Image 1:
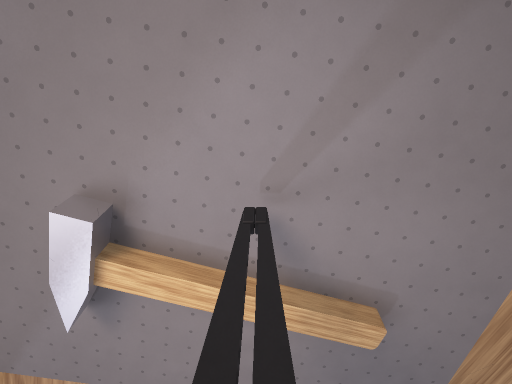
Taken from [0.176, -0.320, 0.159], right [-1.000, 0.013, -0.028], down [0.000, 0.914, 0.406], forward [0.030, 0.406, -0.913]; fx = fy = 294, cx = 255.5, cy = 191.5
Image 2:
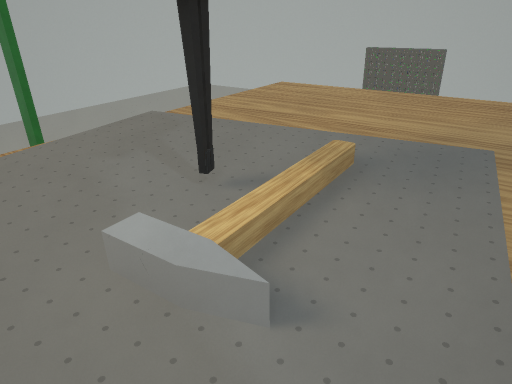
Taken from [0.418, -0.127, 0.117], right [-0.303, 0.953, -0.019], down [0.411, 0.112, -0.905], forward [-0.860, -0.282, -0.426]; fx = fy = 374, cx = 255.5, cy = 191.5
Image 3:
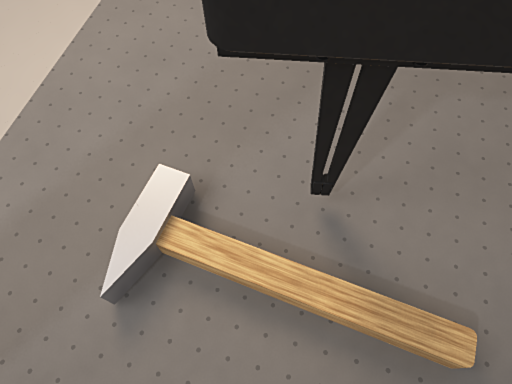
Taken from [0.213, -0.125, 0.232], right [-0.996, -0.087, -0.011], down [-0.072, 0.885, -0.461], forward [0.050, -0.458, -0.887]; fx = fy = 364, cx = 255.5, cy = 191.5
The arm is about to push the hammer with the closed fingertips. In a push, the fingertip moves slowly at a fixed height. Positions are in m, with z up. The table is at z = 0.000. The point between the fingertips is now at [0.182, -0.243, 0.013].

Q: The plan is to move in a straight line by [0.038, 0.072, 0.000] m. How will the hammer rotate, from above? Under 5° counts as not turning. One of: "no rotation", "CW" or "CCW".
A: CW
